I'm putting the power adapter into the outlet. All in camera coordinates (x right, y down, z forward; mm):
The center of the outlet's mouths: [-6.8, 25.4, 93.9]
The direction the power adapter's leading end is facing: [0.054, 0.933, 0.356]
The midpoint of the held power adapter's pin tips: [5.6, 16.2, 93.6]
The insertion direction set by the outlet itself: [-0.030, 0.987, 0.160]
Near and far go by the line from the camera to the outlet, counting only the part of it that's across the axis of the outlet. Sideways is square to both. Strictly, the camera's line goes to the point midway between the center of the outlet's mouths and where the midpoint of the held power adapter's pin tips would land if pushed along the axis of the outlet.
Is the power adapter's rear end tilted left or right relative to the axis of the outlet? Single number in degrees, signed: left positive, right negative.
+5

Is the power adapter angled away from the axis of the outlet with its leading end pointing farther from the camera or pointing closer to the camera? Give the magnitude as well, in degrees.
farther, 12°

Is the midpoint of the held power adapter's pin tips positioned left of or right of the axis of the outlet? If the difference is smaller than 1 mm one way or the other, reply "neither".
right

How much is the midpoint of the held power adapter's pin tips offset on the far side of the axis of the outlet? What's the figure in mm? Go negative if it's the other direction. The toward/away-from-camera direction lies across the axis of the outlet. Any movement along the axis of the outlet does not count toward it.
+1.2
